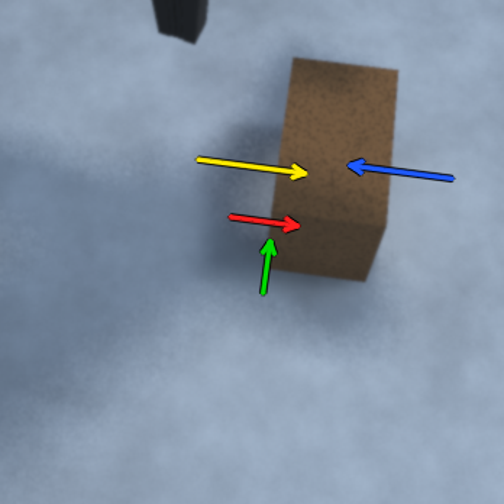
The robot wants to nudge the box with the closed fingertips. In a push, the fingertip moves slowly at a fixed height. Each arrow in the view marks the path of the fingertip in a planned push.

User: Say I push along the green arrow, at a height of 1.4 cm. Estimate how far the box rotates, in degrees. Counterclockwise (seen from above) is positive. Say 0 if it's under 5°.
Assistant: -8

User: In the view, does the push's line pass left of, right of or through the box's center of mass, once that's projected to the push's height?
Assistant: Left of it

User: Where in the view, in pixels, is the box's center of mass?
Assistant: [329, 172]
